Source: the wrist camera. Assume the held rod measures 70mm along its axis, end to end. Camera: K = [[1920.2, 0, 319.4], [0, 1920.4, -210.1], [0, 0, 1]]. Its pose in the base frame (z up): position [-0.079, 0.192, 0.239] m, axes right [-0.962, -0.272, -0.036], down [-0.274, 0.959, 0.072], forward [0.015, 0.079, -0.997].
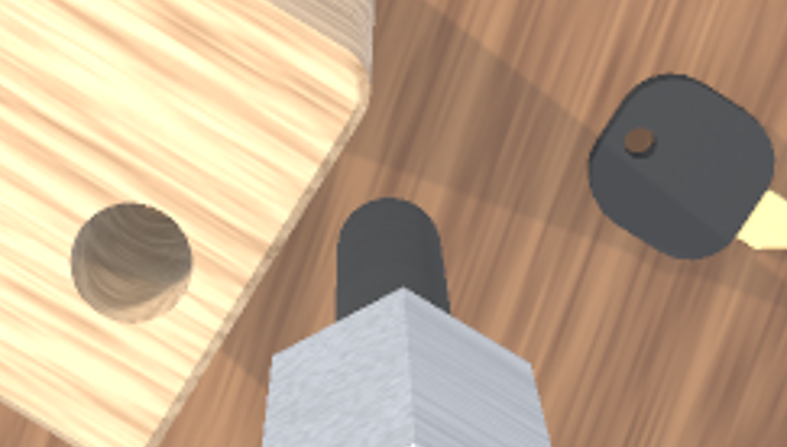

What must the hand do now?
Move the held rod 23 mm left and 7 mm to the far side. Then slide it straight in.
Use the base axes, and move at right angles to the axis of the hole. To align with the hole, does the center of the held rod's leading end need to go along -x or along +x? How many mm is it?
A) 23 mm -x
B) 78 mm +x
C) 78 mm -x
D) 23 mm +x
D
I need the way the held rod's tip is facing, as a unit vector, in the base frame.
[0.02, 0.01, -1.00]
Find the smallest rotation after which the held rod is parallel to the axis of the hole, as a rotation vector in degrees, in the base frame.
[0, 1, 0]
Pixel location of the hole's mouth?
(131, 263)
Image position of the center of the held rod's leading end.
(389, 248)
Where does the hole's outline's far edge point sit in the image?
(119, 321)
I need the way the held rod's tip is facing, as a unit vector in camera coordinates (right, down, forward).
[0.02, -0.07, 1.00]
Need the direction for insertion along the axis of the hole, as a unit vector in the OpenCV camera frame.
[0.04, -0.07, 1.00]
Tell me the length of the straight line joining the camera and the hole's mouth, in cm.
18.6 cm
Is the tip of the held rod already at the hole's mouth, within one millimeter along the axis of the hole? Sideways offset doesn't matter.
Yes
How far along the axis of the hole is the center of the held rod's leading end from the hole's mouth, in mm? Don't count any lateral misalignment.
0 mm
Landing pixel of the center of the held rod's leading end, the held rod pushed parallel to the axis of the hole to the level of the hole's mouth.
(389, 247)
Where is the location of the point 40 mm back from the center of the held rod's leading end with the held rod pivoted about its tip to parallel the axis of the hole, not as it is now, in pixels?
(389, 419)
